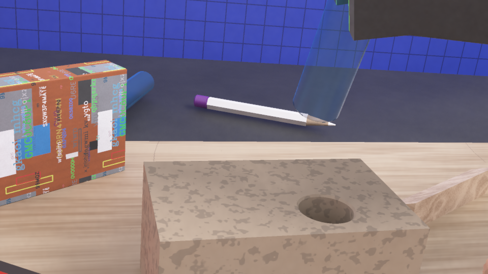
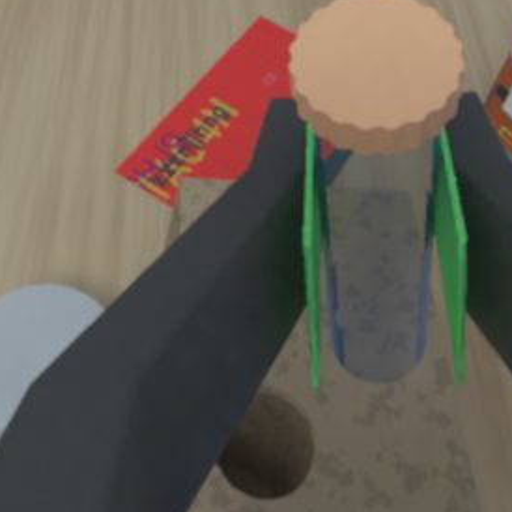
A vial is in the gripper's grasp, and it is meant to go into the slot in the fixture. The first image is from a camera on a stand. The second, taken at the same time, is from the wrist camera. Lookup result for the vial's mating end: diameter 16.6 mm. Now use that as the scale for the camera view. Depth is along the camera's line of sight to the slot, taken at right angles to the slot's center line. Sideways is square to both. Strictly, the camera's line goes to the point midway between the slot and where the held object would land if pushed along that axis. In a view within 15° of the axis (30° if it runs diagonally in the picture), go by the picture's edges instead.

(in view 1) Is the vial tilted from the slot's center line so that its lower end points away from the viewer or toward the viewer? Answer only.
Away
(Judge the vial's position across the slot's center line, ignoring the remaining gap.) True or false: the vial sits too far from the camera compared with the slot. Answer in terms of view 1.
True
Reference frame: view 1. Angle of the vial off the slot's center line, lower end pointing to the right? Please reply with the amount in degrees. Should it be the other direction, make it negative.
-10.8
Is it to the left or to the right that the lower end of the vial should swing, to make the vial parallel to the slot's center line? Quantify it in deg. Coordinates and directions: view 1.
Right, 10.8°
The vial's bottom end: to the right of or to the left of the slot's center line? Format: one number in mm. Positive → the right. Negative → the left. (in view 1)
-9.2
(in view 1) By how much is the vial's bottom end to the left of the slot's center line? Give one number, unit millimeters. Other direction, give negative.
9.2
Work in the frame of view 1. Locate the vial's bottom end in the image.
(315, 109)
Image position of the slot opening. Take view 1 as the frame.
(326, 208)
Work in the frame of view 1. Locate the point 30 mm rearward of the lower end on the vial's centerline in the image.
(344, 32)
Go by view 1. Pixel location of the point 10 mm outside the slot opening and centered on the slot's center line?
(330, 182)
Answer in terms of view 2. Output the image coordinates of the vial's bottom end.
(378, 336)
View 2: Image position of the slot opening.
(265, 442)
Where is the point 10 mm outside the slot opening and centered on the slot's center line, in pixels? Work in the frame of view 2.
(276, 416)
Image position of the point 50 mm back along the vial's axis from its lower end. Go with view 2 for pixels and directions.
(376, 176)
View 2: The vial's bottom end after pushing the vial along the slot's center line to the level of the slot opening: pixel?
(334, 421)
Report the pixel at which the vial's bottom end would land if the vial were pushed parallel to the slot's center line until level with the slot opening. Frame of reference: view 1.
(303, 189)
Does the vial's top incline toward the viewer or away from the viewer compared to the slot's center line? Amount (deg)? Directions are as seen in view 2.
Toward, 12.6°
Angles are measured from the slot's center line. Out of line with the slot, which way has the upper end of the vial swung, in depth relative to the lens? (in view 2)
Toward the lens
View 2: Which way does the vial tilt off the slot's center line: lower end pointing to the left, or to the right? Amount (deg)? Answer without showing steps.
Right, 12.0°
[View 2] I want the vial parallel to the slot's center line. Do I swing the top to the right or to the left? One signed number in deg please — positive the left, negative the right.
-12.0
